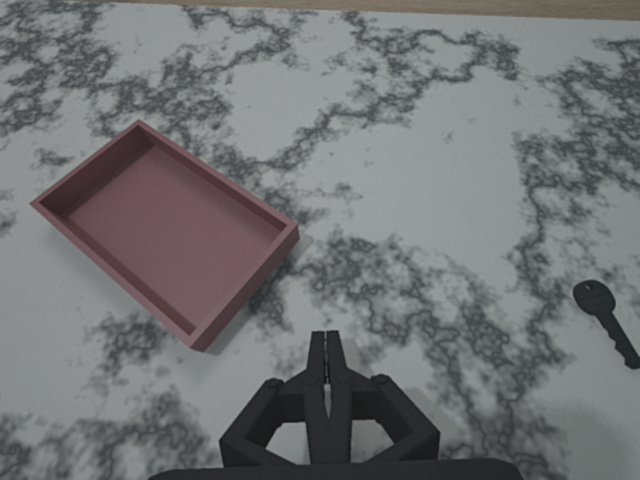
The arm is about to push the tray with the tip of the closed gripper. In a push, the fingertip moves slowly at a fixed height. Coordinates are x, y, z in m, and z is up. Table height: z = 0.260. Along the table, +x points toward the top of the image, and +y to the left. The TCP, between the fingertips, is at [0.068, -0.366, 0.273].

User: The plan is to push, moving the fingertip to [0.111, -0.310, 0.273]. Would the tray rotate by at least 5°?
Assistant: No

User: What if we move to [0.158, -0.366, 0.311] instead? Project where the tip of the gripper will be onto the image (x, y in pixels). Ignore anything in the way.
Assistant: [323, 153]
